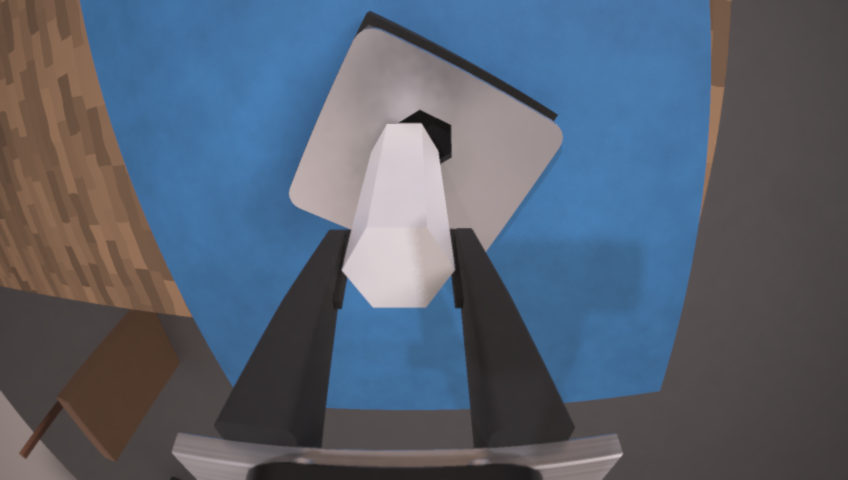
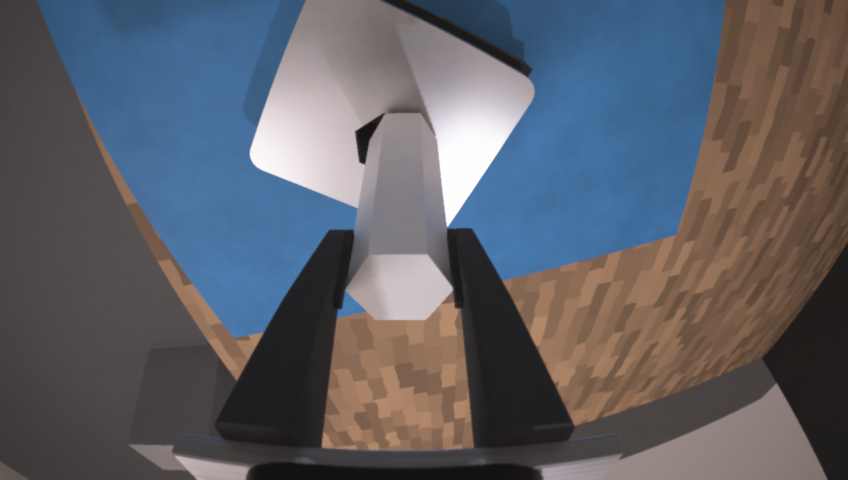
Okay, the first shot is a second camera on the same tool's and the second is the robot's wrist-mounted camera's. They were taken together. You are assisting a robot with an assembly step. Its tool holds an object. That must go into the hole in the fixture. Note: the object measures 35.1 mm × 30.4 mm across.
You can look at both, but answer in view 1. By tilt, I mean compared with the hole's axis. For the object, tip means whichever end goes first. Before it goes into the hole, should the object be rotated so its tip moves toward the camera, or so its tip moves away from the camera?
It should be rotated so its tip moves toward the camera.
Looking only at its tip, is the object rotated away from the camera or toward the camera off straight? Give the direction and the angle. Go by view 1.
Away from the camera, 2°
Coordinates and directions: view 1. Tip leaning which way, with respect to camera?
Away from the camera.
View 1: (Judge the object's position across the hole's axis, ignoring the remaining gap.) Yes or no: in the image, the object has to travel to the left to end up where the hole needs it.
No
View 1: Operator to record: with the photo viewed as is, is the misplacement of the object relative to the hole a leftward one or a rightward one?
Leftward
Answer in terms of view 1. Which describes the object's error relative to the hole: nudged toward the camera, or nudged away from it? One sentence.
It's nudged away from the camera.
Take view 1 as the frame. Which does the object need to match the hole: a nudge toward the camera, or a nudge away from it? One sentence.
It needs a nudge toward the camera.
